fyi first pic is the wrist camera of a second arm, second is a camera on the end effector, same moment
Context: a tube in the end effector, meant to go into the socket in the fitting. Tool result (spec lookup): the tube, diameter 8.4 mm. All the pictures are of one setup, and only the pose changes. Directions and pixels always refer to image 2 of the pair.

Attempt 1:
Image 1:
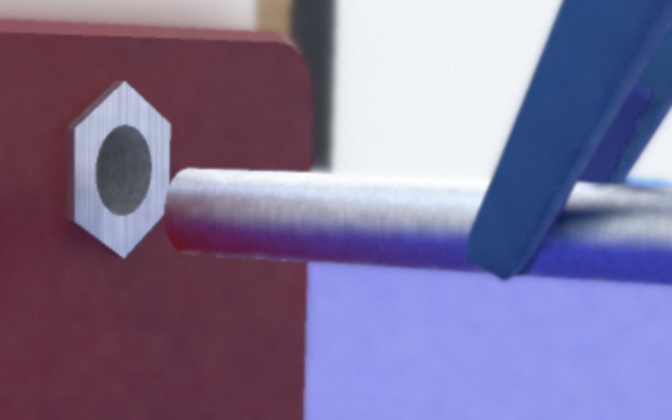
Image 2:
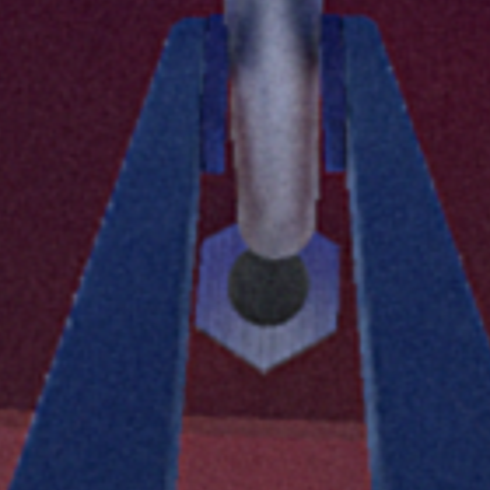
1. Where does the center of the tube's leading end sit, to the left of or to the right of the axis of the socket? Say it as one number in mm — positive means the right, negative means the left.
1.0

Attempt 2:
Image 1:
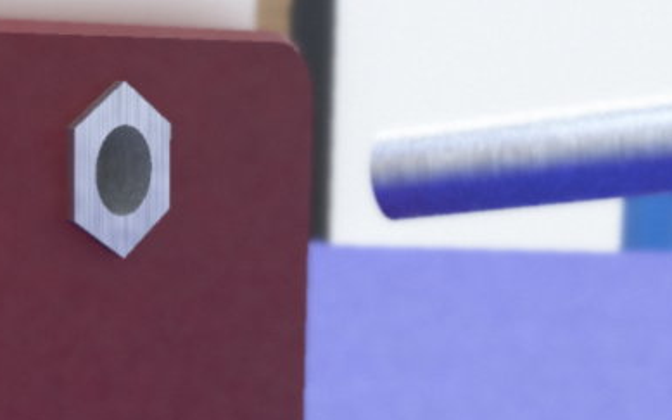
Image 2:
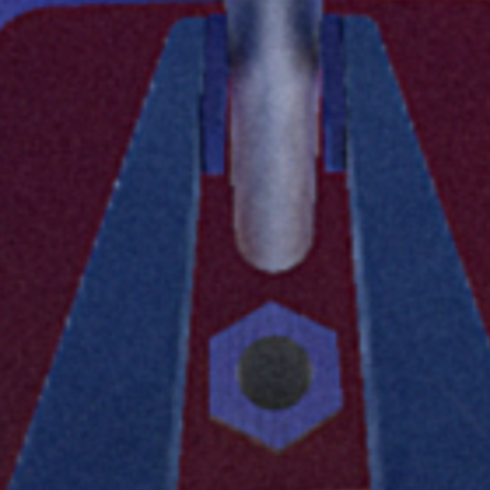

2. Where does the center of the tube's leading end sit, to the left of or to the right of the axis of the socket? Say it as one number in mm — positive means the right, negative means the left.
-0.9

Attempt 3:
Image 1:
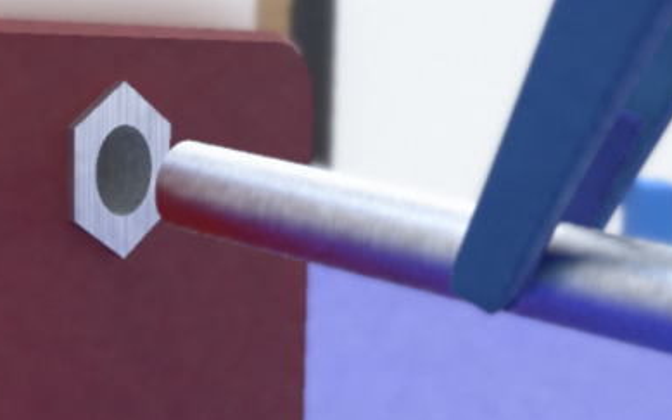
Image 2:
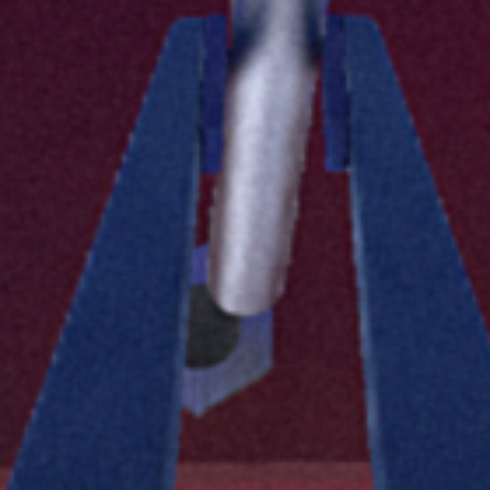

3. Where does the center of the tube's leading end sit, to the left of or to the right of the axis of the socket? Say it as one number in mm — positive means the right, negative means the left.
4.9
